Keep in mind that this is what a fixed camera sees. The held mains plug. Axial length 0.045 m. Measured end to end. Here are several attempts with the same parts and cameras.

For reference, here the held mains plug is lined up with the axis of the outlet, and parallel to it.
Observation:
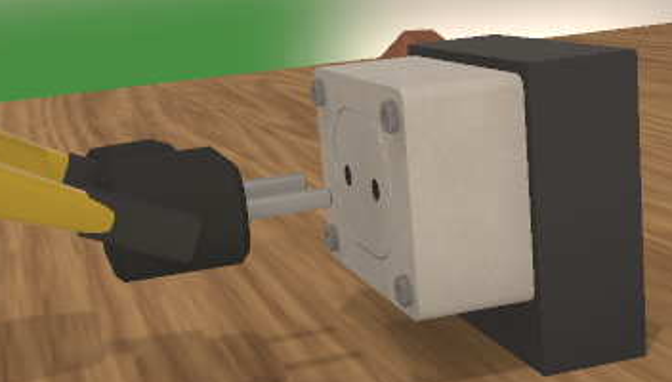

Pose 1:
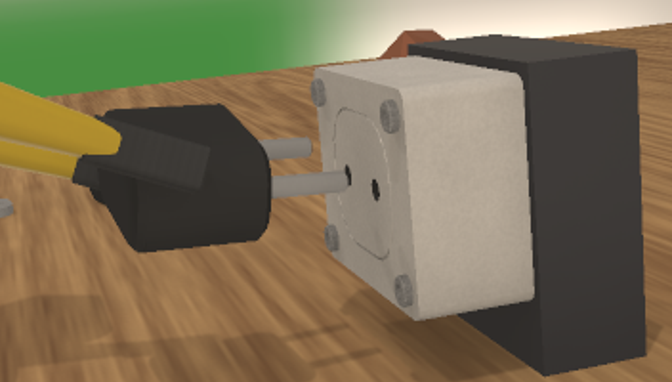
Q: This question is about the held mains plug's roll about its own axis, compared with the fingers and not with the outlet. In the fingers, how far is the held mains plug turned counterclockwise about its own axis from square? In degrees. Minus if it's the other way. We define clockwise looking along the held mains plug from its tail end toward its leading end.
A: -29
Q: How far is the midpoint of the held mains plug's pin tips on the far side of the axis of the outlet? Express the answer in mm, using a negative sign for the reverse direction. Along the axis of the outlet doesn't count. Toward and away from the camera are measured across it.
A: -1.9
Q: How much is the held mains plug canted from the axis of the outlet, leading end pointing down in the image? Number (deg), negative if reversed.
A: 3
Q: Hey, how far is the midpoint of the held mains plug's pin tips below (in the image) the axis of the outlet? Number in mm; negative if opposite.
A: -5.1
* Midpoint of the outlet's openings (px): (361, 182)
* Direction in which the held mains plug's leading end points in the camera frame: [0.92, -0.09, 0.39]
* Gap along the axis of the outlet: 7.5 mm

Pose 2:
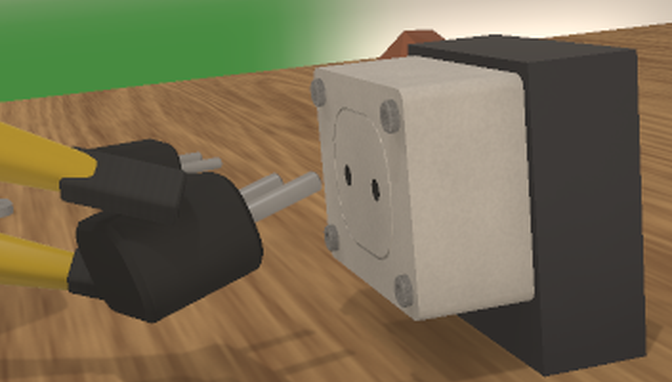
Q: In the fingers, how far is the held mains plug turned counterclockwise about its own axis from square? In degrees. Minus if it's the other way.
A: -32
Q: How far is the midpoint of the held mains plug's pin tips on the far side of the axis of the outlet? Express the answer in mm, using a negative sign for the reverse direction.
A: 0.8
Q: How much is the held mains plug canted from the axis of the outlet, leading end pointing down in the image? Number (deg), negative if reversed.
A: -17
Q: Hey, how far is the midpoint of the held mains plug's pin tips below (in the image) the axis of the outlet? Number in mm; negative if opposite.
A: -2.4
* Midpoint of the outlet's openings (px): (361, 182)
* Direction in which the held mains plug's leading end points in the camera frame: [0.82, -0.42, 0.40]
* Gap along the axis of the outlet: 13.6 mm

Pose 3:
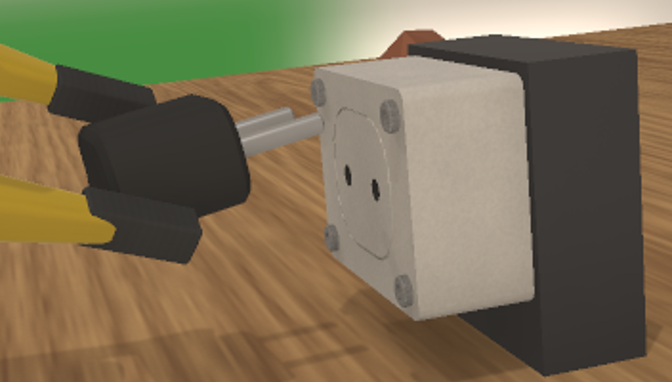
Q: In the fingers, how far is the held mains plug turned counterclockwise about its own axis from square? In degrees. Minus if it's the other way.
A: 26
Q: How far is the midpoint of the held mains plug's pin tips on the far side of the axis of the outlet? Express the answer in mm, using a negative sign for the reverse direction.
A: -3.2
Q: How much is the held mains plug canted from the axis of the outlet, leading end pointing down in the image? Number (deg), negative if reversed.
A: -9
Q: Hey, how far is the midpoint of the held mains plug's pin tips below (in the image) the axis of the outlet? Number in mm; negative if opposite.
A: -14.9
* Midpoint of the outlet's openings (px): (361, 182)
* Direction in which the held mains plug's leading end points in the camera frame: [0.91, -0.31, 0.28]
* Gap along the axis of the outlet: 10.9 mm
